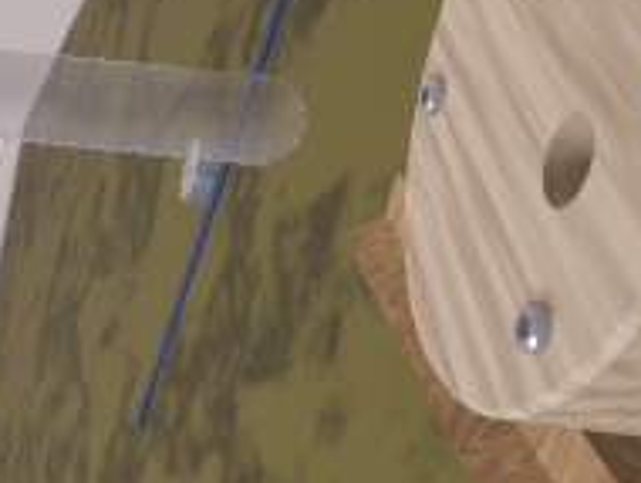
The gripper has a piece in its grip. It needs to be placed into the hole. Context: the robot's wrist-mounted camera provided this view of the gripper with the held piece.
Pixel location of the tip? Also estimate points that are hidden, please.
x=303, y=124
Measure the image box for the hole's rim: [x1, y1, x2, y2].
[542, 110, 594, 208]
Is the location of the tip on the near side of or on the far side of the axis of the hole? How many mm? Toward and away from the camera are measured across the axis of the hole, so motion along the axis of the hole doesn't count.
far side, 3.7 mm
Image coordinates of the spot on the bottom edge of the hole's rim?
x=555, y=208
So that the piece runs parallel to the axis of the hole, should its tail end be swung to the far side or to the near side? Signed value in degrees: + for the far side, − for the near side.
0
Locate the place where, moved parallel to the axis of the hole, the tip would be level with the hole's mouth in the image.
x=550, y=152
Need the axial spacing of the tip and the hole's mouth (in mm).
23.5 mm
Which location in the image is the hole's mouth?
x=567, y=160
